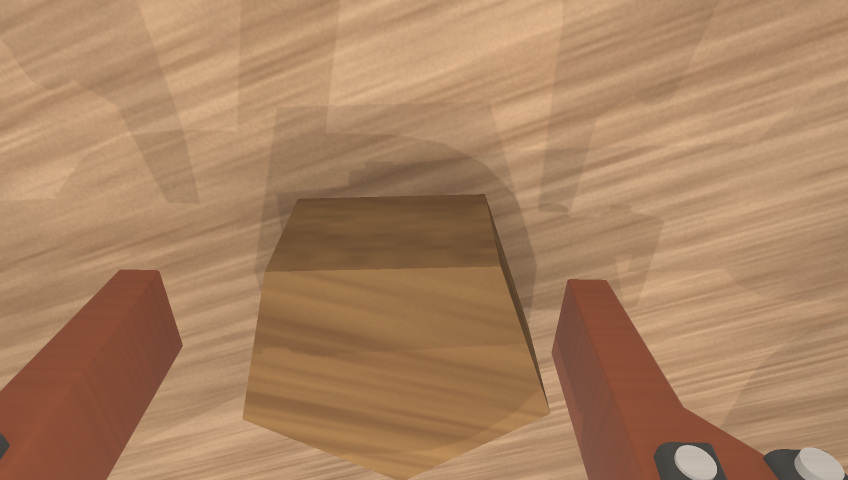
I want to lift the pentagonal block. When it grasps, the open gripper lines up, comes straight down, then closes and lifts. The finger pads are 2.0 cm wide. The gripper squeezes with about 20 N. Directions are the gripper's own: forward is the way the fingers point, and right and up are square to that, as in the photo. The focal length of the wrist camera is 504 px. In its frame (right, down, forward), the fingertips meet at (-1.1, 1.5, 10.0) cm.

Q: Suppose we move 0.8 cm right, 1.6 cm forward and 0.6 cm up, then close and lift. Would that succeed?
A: Yes

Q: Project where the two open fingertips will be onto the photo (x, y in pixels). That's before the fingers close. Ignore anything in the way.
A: (232, 242) and (584, 249)
